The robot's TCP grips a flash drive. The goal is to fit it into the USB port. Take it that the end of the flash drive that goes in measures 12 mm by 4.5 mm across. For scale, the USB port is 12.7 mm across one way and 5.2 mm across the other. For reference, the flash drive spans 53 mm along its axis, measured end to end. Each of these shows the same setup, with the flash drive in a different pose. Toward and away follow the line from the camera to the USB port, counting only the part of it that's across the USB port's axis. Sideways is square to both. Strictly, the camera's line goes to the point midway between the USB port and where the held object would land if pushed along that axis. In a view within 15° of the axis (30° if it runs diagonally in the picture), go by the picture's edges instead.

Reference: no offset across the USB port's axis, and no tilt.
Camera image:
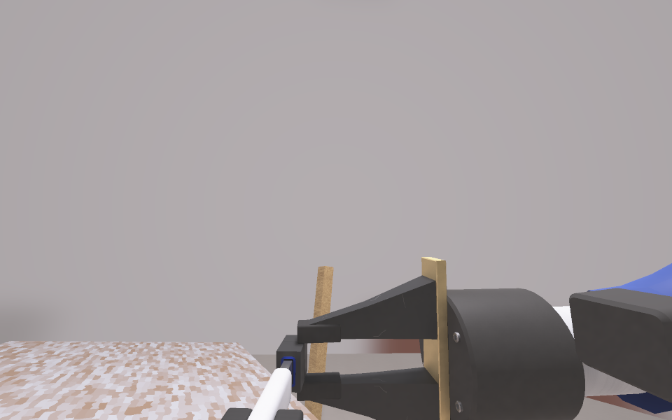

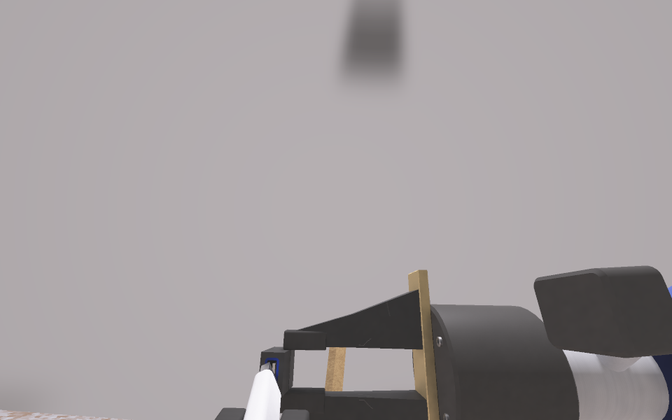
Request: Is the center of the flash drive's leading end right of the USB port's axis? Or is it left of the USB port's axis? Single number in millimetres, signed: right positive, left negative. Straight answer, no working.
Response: 0
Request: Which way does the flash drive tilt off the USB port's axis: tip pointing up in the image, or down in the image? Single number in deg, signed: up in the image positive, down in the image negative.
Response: 14
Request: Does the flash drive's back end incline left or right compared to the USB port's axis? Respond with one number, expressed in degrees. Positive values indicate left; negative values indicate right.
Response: -14
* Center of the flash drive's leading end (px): (269, 374)
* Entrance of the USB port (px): (271, 373)
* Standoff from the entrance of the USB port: 2 mm
